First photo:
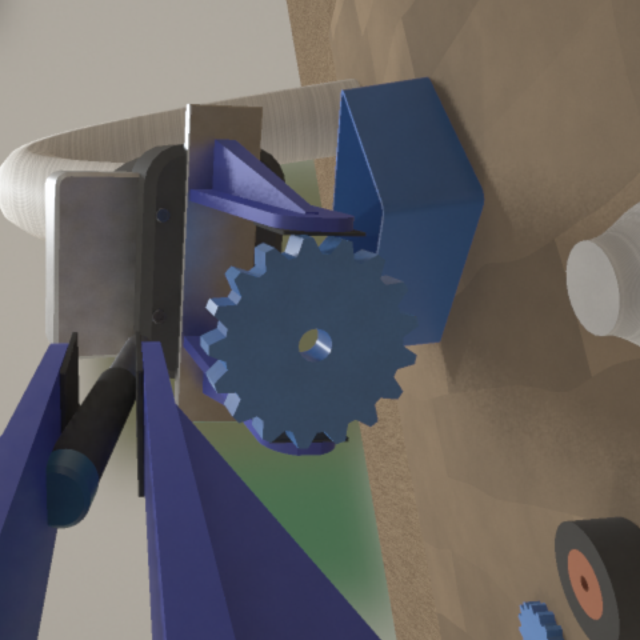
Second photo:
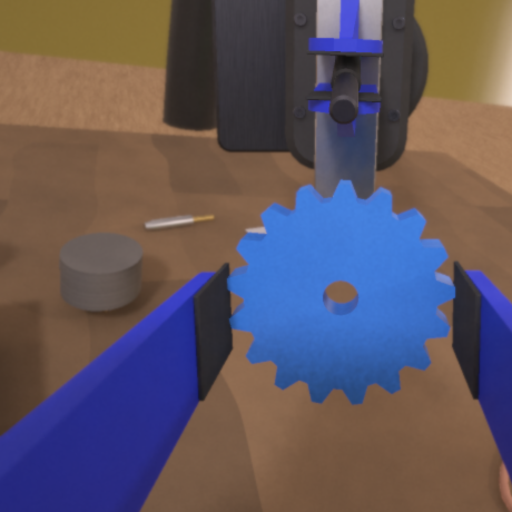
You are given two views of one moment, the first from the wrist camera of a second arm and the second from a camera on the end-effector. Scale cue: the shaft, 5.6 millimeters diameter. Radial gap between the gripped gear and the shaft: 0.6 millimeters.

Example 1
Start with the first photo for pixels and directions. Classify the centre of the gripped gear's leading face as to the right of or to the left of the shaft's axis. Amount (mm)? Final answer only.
33.8 mm right
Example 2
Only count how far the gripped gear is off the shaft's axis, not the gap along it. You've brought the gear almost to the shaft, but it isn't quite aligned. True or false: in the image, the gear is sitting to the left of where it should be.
False
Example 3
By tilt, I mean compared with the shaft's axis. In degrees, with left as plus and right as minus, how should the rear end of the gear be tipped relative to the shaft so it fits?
-15°
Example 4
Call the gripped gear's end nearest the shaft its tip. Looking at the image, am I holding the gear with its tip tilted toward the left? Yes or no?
No
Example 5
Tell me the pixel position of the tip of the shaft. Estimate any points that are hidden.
(139, 347)
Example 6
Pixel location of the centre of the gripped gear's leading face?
(315, 345)
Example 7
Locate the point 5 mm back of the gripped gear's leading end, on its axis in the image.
(306, 338)
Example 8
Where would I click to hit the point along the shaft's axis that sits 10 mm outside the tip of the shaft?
(146, 335)
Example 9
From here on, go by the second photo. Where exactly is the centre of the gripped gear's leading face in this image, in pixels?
(341, 287)
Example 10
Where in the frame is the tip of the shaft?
(343, 110)
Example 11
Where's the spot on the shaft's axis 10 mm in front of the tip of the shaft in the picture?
(342, 125)
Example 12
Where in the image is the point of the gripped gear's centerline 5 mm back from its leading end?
(341, 294)
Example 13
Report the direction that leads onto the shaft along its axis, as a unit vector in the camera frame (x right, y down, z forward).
[0.00, -0.41, 0.91]
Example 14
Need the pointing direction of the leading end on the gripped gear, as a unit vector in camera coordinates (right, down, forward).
[0.00, -0.15, 0.99]
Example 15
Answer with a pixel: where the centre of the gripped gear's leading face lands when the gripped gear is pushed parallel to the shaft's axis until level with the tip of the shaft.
(342, 267)
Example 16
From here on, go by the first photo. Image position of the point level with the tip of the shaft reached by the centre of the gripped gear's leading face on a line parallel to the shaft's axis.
(319, 356)
